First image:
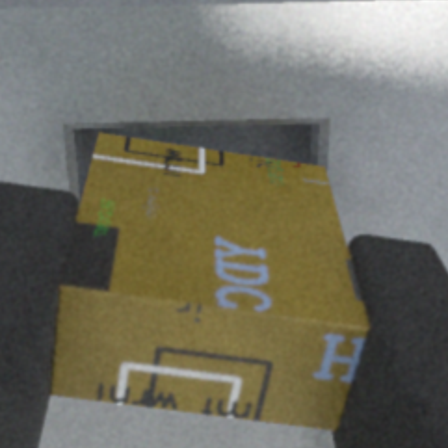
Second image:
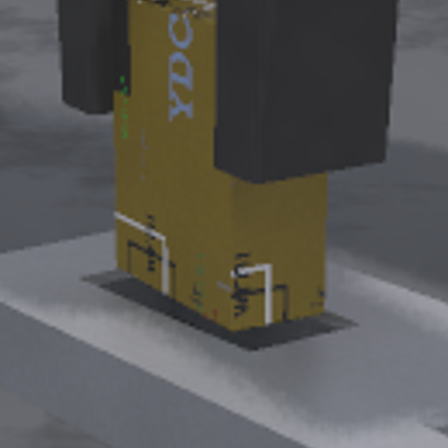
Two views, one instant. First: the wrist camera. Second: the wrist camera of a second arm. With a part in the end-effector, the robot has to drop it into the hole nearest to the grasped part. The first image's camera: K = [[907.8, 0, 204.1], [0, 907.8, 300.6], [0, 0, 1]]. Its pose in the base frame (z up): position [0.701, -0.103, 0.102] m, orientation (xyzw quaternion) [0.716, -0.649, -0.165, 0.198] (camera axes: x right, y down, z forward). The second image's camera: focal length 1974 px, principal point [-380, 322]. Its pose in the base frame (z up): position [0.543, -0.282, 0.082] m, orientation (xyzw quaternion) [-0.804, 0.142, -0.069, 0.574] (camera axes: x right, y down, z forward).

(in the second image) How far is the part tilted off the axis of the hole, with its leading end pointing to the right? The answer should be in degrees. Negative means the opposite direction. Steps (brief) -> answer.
Leading end at [215, 290]
10 mm back along its center line: [215, 200]
If it were straight, that would be at [220, 200]
The difference has a component of 4.3 px to the left
At about 9.85 px/mm, that's 4.3 / 9.85 = 0.4 mm
Its tail end leans asin(0.4 / 10) = 2° that way, so its leading end points to the right
Answer: 2
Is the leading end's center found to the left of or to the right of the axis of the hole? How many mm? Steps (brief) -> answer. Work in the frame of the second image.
Leading end at [215, 290], hole at [213, 300]
Gap along the axis ≈ 1.4 mm
Pushed straight in, it lands at [214, 302]
Its miss has a component of 1.5 px to the right
Scale that way ≈ 9.65 px/mm
Offset = 1.5 / 9.65 = 0.2 mm
Answer: right, 0.2 mm
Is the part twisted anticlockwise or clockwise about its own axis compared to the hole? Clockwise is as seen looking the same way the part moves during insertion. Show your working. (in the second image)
Across its leading end, its midline runs from [170, 298] to [259, 281]
Matched to the hole, that would run from [176, 301] to [254, 279]
So it's rolled about 10° clockwise
Answer: clockwise
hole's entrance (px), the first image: [198, 185]
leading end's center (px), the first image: [205, 194]
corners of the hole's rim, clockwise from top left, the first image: [72, 131], [320, 126], [315, 235], [82, 241]
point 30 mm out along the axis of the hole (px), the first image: [203, 329]
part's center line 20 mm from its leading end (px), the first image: [205, 290]
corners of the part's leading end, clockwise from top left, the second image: [116, 267], [201, 252], [324, 314], [231, 332]
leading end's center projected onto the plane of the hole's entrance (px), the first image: [205, 189]
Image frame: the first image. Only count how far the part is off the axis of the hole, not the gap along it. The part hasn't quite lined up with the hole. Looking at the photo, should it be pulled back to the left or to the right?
It should be pulled back to the left.
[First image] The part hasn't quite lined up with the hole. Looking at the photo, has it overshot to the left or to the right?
It has overshot to the right.
